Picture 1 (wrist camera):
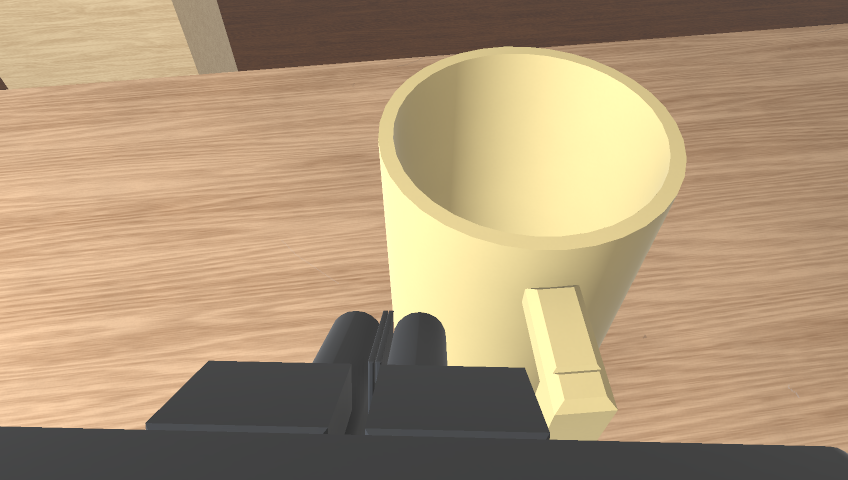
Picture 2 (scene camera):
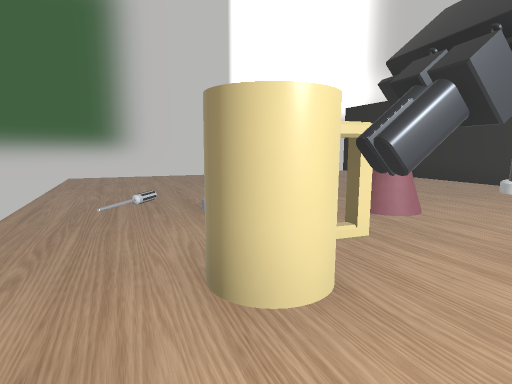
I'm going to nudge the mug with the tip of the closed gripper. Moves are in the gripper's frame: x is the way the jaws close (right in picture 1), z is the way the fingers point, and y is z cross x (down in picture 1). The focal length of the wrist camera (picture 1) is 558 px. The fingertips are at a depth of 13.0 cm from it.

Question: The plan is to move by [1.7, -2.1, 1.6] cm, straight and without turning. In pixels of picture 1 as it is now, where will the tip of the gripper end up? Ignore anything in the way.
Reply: [459, 256]

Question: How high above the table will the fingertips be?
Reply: 7.5 cm

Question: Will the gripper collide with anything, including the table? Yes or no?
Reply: Yes

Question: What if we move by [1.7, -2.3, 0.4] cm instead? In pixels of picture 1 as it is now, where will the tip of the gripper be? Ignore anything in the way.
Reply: [463, 261]

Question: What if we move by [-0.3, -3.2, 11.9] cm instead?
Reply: [404, 181]

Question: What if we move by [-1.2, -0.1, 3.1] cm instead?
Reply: [355, 310]
